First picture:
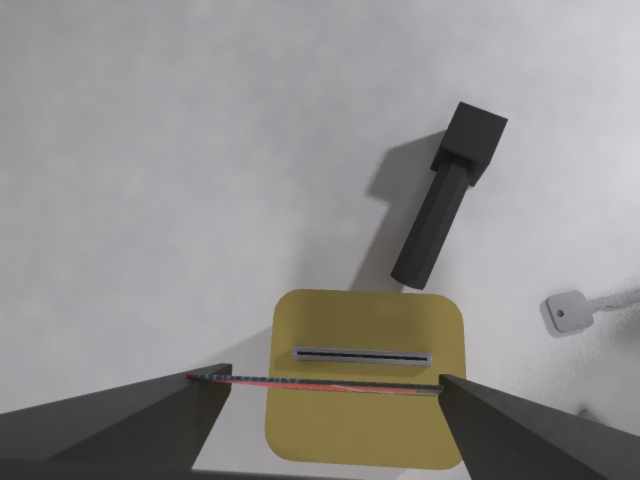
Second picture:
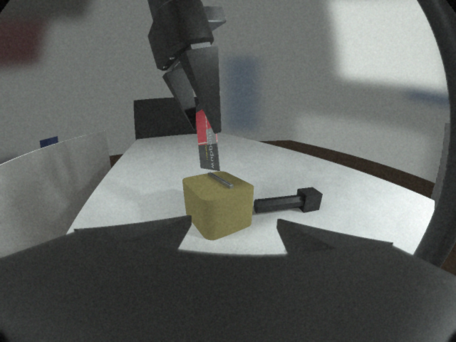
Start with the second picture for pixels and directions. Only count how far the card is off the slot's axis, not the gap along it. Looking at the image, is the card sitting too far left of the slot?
Yes

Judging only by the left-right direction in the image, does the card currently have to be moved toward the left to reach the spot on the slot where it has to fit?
No

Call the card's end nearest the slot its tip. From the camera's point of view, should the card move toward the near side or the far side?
Toward the far side.

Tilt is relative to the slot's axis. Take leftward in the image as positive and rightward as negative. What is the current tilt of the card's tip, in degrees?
-4.0°

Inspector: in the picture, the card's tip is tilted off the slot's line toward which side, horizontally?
Right

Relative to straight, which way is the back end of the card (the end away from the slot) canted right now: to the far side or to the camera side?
Far side

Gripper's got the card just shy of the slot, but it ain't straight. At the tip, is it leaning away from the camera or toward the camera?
Toward

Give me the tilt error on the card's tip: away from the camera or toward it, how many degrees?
Toward the camera, 9.9°
